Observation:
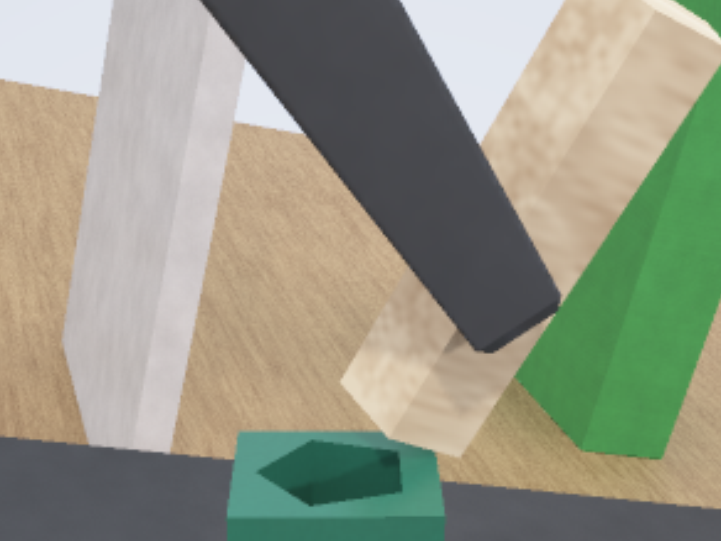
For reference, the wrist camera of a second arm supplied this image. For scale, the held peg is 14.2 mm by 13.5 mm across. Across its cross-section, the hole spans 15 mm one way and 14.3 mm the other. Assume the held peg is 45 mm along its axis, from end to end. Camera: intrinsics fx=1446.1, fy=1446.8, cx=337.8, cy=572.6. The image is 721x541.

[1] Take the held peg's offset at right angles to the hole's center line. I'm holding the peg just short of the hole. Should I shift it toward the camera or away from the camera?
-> I should shift it toward the camera.
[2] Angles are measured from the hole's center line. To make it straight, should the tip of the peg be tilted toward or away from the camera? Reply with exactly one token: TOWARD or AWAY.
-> TOWARD
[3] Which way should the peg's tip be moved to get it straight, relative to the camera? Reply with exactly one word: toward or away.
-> toward
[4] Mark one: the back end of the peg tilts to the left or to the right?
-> right
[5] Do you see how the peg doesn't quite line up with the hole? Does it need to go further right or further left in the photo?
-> It needs to go further left.
